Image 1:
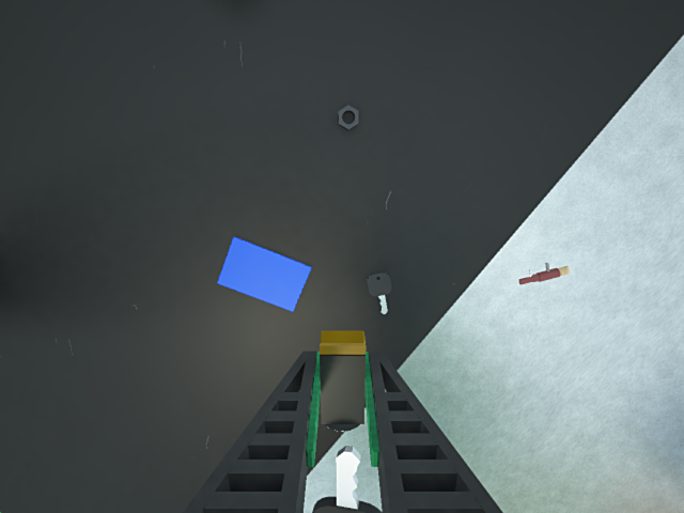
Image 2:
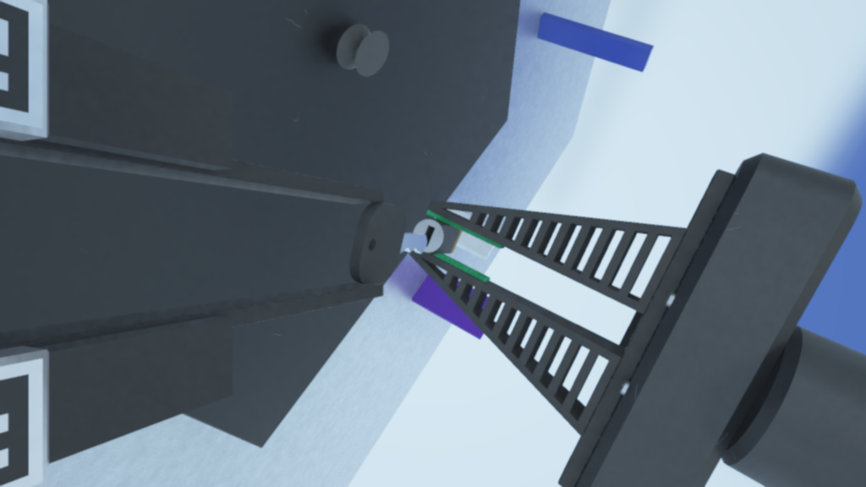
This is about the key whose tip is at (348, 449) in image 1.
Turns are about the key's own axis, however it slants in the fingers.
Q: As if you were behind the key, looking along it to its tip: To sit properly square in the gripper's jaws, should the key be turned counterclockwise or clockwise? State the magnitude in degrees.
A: 14° counterclockwise
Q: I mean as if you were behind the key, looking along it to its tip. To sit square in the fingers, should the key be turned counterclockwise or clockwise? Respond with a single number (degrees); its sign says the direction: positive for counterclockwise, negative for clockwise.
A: 14
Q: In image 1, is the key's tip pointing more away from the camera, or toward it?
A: Toward
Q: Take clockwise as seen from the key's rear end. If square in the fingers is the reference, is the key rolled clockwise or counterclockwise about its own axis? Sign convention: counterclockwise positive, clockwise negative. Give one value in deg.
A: -14
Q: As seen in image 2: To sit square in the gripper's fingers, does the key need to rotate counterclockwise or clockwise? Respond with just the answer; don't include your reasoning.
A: Counterclockwise
